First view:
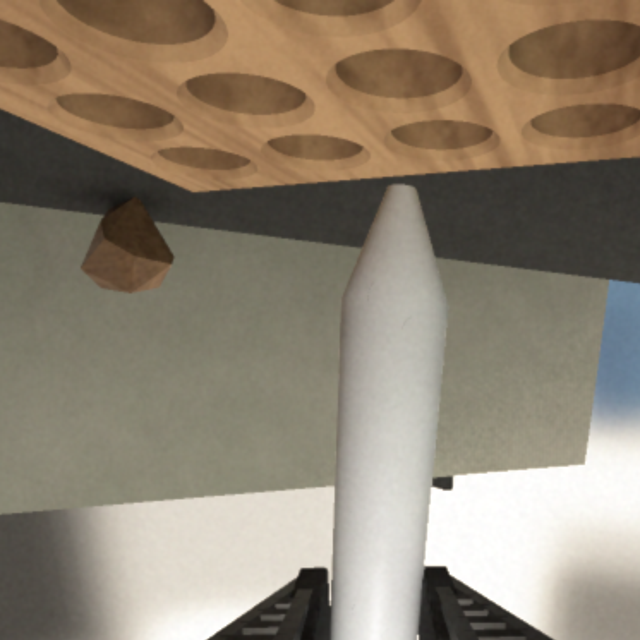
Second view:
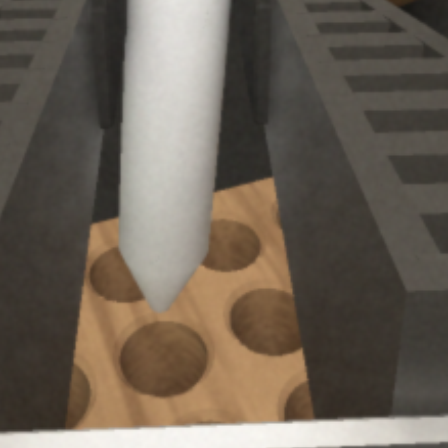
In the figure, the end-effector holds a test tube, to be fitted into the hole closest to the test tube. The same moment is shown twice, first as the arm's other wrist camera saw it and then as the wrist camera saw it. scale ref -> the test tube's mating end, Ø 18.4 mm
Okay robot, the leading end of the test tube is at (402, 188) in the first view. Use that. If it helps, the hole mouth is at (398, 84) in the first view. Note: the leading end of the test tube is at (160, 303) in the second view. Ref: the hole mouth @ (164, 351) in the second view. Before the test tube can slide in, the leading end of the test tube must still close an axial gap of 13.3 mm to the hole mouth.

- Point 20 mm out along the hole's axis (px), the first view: (396, 236)
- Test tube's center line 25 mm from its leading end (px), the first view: (391, 356)
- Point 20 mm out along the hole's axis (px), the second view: (163, 280)
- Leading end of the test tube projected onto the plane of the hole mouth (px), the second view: (160, 350)
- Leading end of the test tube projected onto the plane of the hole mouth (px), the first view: (404, 85)

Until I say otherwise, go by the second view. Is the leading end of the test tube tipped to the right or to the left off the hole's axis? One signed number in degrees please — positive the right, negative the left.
-3

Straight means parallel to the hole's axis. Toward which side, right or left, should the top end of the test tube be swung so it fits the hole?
left

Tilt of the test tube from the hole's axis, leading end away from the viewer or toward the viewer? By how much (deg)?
0 degrees
